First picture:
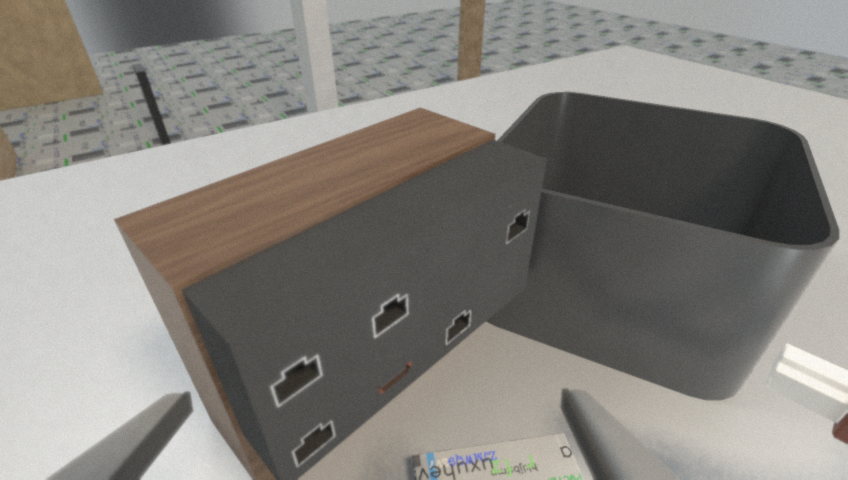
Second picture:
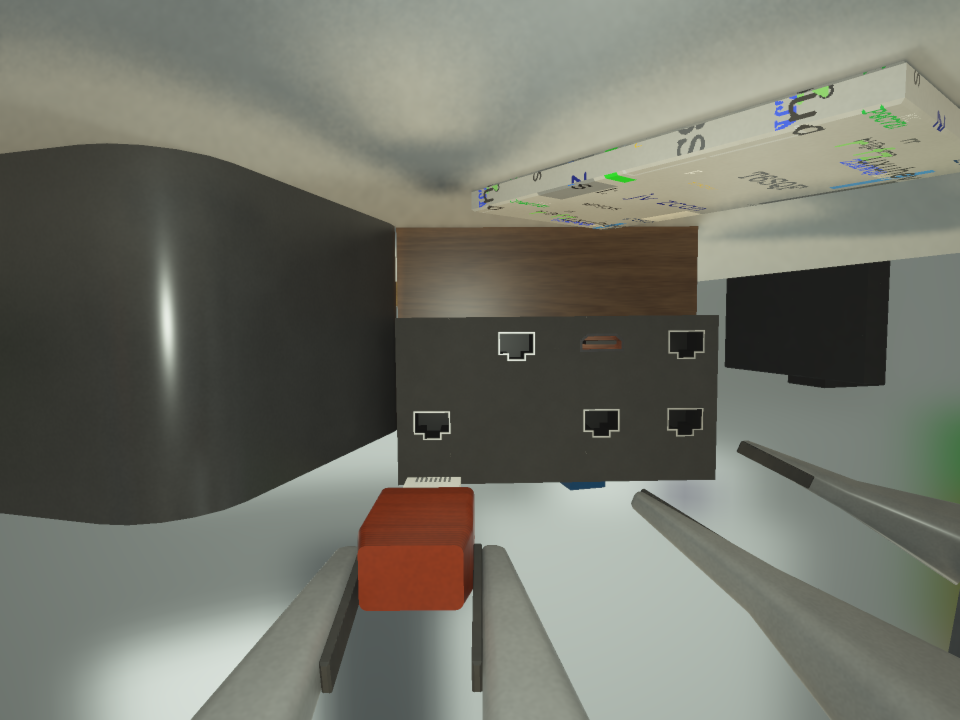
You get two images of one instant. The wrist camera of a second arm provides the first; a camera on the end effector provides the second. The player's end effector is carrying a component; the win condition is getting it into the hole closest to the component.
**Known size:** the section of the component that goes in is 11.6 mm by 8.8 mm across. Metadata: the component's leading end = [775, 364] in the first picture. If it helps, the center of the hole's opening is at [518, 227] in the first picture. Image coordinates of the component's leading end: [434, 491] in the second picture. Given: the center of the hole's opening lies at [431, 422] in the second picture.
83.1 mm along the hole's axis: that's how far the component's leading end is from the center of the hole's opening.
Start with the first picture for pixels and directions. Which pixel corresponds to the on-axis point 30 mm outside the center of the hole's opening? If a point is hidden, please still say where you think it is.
[593, 263]
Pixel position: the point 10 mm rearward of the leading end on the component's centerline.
[822, 387]
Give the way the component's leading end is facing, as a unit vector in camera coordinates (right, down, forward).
[-0.73, -0.40, 0.55]
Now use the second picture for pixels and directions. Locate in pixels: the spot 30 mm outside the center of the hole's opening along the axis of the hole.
[426, 440]
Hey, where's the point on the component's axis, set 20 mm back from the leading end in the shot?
[425, 524]
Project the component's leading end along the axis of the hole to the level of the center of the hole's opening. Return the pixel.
[446, 422]
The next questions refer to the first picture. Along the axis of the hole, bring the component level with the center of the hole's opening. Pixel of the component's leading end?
[509, 233]
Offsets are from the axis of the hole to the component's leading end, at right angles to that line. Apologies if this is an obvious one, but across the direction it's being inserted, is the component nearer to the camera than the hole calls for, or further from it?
nearer
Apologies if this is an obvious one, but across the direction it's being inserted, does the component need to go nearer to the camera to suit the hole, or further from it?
further
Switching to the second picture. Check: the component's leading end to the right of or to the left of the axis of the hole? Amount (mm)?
right, 5 mm
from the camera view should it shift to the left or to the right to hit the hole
to the left
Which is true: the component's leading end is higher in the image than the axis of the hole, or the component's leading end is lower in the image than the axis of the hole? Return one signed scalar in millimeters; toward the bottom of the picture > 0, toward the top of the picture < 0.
0
